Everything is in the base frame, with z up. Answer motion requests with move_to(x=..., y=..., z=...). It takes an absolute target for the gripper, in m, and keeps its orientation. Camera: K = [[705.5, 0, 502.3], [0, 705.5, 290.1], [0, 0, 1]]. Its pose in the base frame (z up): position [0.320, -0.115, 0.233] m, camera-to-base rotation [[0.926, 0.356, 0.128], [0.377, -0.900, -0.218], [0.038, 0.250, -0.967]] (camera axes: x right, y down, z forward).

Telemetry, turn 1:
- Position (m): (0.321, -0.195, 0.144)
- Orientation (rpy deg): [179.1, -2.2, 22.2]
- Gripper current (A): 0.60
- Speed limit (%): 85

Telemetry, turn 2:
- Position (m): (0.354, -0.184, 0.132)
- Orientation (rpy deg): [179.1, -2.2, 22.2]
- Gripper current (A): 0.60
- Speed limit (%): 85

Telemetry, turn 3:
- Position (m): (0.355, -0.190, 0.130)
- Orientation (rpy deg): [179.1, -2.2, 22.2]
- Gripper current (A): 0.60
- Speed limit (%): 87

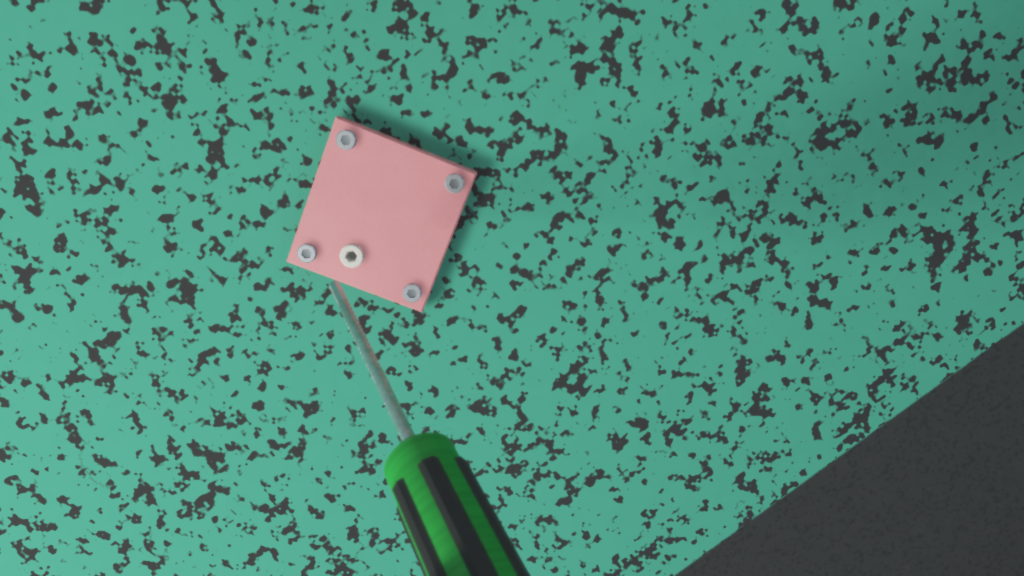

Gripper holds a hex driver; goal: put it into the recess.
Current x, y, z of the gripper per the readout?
(0.355, -0.190, 0.130)
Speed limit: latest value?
87%
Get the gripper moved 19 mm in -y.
move_to(x=0.355, y=-0.209, z=0.130)
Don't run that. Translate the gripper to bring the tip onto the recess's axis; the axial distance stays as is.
move_to(x=0.354, y=-0.189, z=0.130)
